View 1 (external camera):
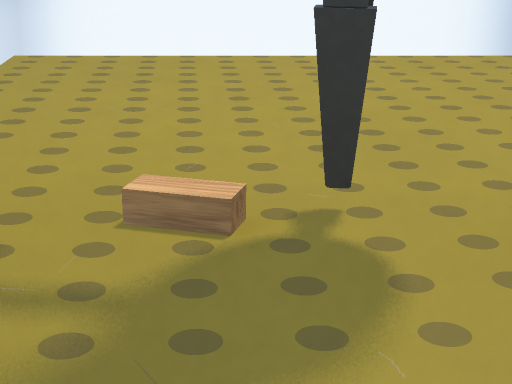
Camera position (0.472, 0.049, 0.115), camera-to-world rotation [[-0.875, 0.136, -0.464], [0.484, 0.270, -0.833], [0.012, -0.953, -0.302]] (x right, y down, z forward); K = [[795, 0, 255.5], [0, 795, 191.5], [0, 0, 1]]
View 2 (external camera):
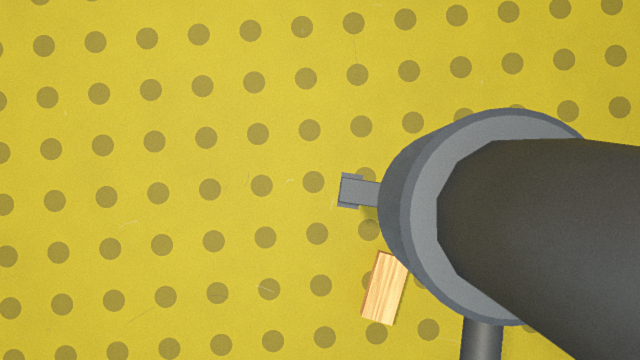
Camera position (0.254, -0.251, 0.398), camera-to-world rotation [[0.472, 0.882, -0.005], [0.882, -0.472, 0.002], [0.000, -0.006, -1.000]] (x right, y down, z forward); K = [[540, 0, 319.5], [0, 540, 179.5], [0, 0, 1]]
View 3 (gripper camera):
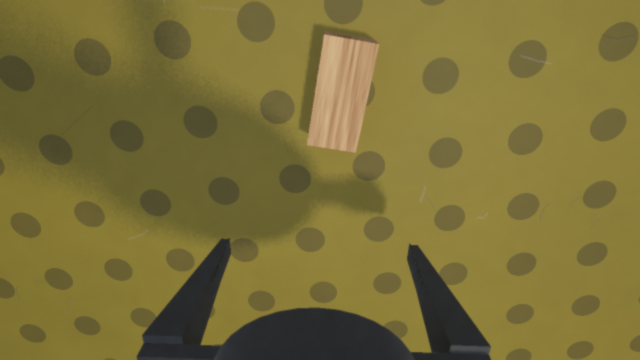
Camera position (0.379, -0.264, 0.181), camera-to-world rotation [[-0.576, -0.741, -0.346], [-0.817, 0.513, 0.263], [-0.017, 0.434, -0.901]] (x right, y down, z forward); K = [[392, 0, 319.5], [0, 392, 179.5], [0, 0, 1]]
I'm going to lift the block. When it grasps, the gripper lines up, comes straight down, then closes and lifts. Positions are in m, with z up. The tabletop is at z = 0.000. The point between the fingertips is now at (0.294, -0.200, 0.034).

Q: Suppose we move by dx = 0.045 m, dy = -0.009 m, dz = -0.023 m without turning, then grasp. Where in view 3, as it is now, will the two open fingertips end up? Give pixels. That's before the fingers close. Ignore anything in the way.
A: (192, 140) and (367, 146)

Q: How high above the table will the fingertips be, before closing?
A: 0.011 m

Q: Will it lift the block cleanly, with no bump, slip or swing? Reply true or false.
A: false
